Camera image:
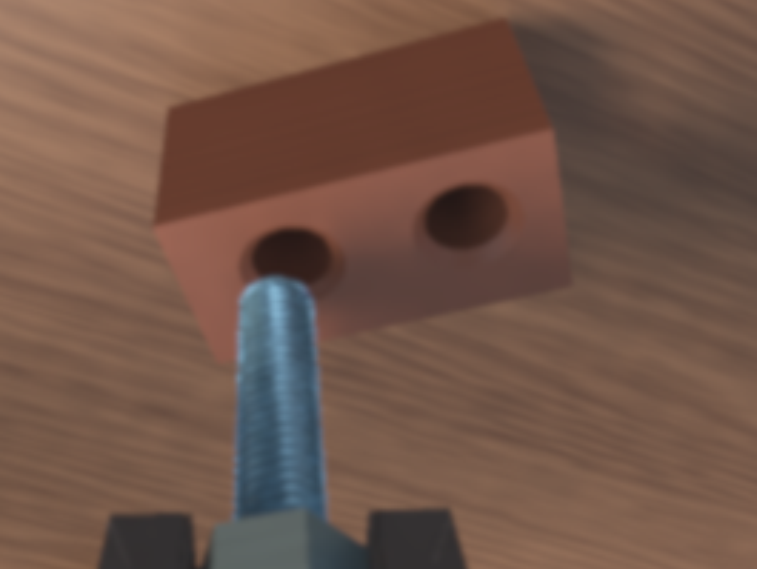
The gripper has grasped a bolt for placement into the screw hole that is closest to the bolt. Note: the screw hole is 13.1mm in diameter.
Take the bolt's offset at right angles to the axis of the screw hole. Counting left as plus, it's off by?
3 mm

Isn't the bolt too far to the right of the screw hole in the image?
No

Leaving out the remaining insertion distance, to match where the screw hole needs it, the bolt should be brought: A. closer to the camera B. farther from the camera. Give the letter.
A

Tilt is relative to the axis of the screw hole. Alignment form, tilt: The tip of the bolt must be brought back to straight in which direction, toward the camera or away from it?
The tip must be brought back 3° toward the camera.

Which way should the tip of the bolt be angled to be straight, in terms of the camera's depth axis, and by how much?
Toward the camera, 3°
